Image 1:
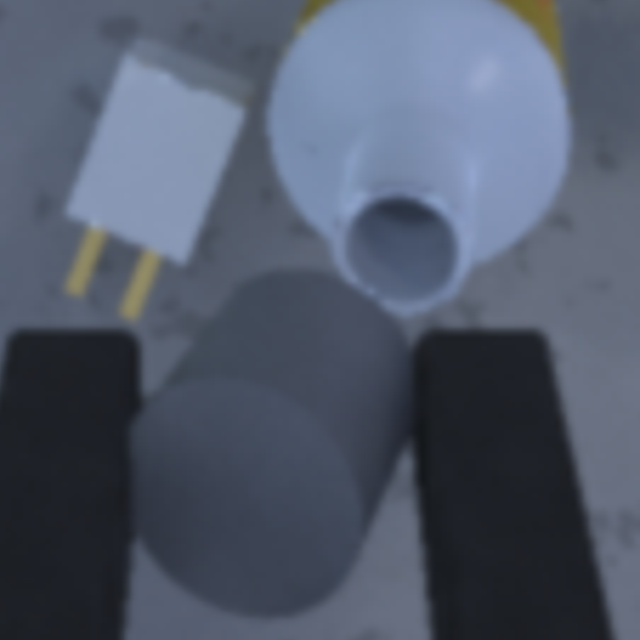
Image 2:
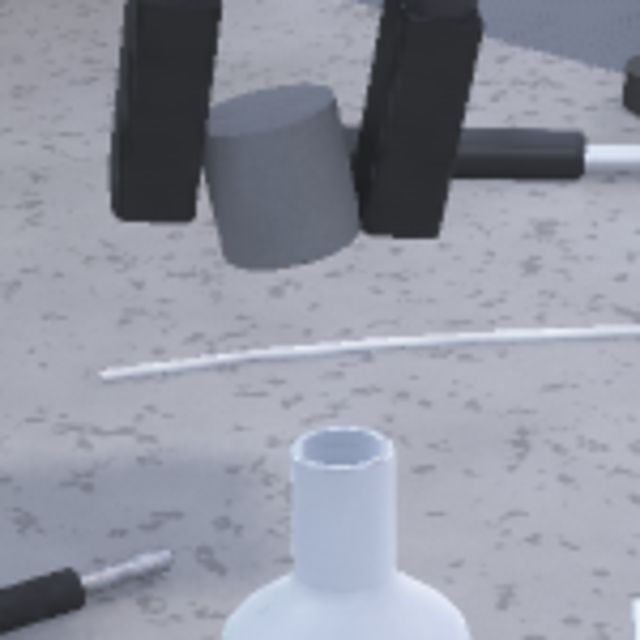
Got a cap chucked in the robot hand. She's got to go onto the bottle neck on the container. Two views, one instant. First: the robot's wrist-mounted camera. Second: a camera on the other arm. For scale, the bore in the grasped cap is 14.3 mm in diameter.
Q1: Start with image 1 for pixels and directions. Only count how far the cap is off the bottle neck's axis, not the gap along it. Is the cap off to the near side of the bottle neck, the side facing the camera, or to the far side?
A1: near
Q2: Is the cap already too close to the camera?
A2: Yes
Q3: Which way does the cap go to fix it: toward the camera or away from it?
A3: Away from the camera, 2.0 mm.
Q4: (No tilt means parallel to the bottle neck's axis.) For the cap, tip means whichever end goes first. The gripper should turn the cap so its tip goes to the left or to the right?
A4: So the tip goes to the left.
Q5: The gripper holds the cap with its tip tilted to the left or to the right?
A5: The tip is tilted to the right.
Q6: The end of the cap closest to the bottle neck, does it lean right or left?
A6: It leans right.
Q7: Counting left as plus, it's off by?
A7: 5.4 mm
